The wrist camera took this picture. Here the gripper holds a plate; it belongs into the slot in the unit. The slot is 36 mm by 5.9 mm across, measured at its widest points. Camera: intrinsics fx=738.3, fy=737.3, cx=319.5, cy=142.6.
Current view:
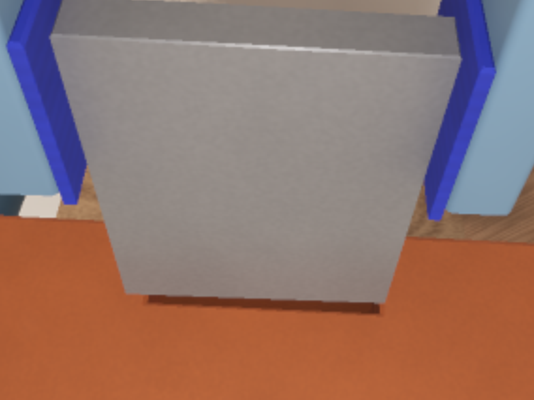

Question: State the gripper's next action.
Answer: Move the plate 1 mm right and 5 mm farther from the camera. Then guide it straight in.
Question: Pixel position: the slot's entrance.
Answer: (265, 289)
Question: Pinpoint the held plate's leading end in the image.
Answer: (257, 281)
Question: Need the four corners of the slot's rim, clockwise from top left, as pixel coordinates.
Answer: (152, 267), (379, 278), (380, 312), (146, 301)
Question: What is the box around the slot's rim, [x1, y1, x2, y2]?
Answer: [146, 267, 380, 312]
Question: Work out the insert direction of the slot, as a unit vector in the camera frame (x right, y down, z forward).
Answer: [-0.07, 0.62, 0.79]
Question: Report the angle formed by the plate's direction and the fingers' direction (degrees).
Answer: 0
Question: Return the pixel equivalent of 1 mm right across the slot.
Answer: 6.4
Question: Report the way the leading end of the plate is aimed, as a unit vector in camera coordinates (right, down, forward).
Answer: [-0.07, 0.62, 0.79]
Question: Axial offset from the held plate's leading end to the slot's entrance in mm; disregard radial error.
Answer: 12 mm
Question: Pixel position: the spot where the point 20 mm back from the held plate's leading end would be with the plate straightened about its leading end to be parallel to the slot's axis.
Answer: (258, 202)
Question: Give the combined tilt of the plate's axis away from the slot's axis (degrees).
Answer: 0
